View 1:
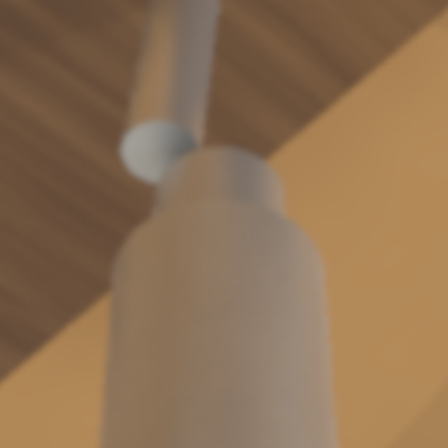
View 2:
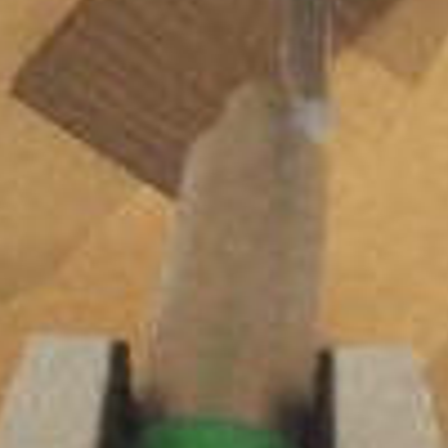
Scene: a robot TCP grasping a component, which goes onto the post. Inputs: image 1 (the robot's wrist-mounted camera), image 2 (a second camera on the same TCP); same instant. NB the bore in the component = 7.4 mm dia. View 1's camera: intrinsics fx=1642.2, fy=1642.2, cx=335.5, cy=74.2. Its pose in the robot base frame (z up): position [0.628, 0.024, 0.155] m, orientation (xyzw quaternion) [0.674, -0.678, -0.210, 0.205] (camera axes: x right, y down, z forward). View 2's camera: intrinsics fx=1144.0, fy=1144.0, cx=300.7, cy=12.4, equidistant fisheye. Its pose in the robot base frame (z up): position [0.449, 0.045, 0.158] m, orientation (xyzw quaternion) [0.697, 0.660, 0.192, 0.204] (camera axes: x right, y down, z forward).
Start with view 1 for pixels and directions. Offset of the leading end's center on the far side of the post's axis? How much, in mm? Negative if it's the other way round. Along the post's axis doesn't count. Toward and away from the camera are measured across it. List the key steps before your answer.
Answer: View 1: leading end at (219, 196), post at (161, 152)
View 2: leading end at (266, 116), post at (307, 120)
Let g be the gap along the axis, d the offset away from view 1's camera, and s the offset to the right in view 1
s ≈ 5.5 mm
In view 1 it looks 3.0 mm out along the axis: 0.61 g + 0.79 d - 0.03 s = 3.0
In view 2 it looks -0.6 mm out along the axis: 0.62 g - 0.78 d - 0.09 s = -0.6
Solving: g = 2.5 mm, d = 2.1 mm
So: 2.1
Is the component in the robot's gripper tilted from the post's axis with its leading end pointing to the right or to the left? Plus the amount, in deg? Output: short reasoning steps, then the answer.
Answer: Leading end at (219, 196)
20 mm back along its center line: (218, 358)
If it were straight, that would be at (203, 357)
The difference has a component of 15.2 px to the right
At about 12.93 px/mm, that's 15.2 / 12.93 = 1.2 mm
Its rear end leans asin(1.2 / 20) = 3° that way, so its leading end points to the left
So: Left, 3°
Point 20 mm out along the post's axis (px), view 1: (137, 307)
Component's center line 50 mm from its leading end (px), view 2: (222, 434)
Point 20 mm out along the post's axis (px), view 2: (308, 225)
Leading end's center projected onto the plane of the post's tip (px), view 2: (266, 104)
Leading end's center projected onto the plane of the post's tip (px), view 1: (221, 178)
